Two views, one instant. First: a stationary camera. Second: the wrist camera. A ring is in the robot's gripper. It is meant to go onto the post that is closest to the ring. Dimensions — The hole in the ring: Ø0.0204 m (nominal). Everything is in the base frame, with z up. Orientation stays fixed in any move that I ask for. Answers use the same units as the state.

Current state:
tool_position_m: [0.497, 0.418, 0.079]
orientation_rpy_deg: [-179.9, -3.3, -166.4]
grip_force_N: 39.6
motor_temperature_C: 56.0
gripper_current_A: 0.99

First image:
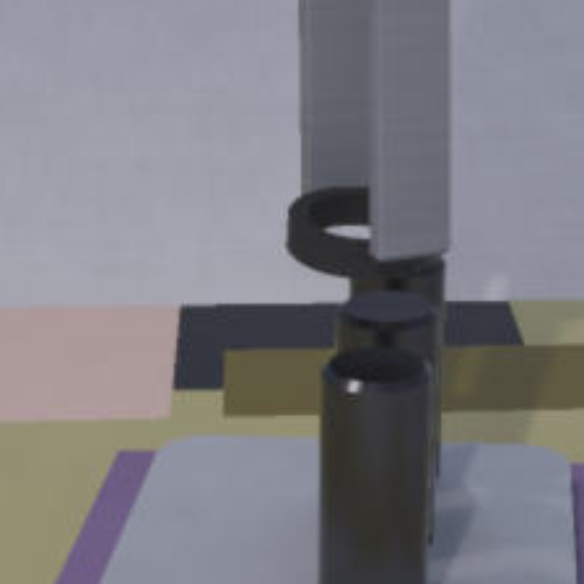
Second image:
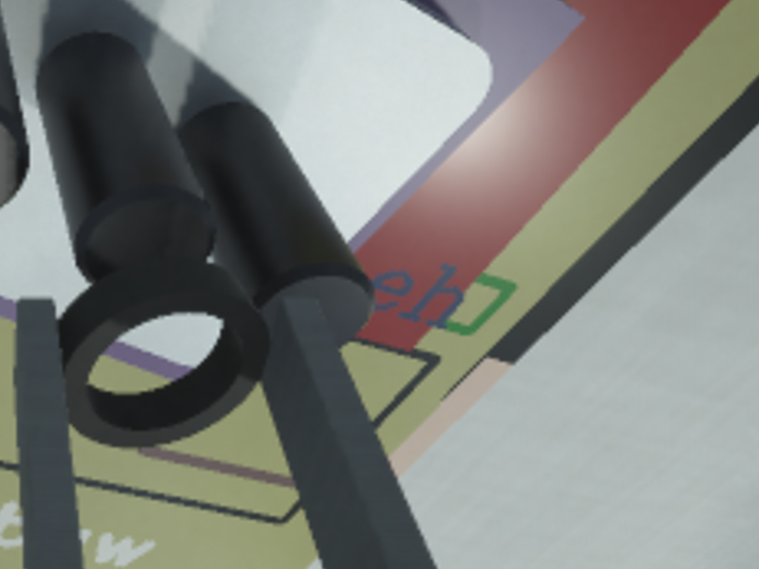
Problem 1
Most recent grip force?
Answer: 39.6 N

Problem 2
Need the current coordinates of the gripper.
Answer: [0.497, 0.418, 0.079]

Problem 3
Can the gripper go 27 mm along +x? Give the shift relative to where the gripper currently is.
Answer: [0.027, 0.000, 0.000]
